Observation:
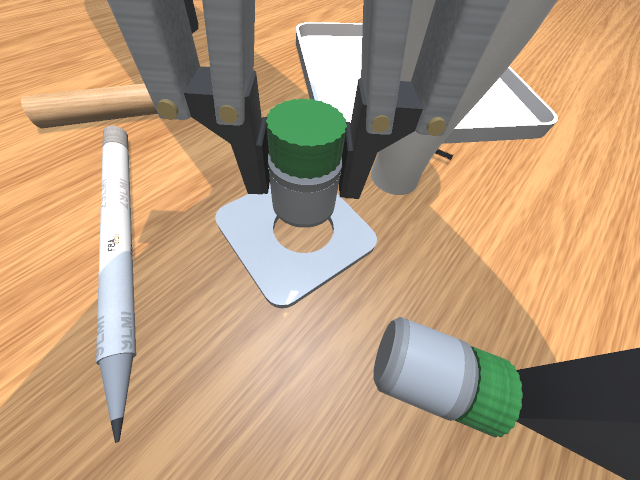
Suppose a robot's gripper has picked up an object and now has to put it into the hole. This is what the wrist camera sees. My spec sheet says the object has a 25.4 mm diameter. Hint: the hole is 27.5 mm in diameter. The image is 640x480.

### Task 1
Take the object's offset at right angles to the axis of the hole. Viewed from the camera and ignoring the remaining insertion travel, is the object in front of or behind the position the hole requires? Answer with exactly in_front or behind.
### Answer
behind
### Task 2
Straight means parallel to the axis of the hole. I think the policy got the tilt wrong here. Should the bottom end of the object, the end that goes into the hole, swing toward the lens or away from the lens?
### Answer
away
